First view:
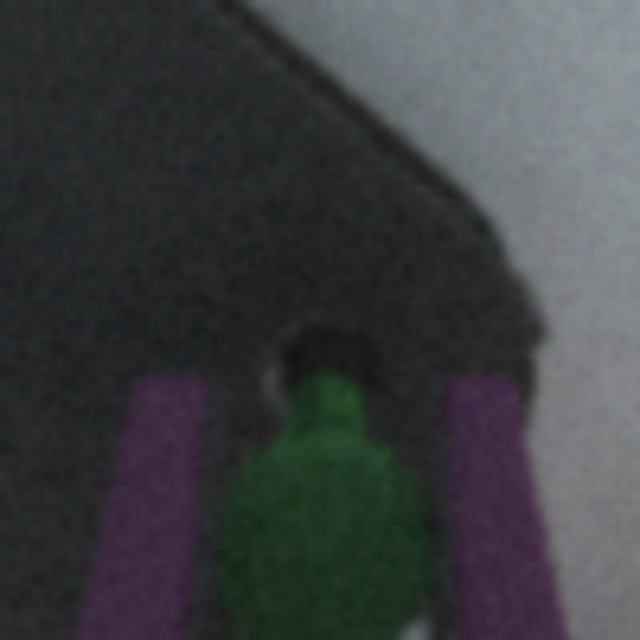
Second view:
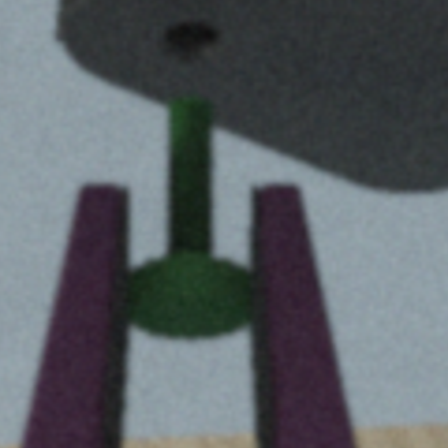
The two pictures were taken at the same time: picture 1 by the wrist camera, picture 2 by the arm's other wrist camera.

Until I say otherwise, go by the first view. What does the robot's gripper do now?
It's lined up and straight, so slide it straight in.
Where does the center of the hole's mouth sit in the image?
(323, 375)
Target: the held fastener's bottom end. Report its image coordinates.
(325, 412)
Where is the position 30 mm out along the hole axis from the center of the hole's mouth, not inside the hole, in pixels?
(323, 587)
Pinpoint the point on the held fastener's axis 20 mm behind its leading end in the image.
(324, 557)
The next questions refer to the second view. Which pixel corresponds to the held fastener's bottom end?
(190, 106)
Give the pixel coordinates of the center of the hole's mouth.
(191, 42)
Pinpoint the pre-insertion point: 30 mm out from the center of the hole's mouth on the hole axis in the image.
(190, 337)
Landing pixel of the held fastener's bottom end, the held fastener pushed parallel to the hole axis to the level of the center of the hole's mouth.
(190, 44)
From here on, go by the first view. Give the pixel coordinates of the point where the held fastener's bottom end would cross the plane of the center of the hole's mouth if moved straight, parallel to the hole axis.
(325, 370)
